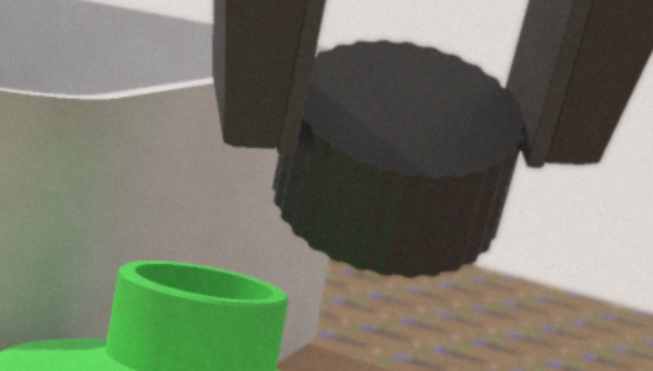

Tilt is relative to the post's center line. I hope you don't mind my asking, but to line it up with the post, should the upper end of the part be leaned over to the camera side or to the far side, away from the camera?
Far side
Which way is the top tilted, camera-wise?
Toward the camera.
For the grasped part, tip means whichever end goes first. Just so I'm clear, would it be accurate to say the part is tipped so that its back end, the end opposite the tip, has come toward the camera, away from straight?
Yes
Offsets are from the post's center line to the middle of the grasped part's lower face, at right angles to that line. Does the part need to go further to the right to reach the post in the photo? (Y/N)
N
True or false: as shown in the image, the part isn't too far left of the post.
True
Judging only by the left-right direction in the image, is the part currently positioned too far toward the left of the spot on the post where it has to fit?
No
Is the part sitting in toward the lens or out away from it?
out
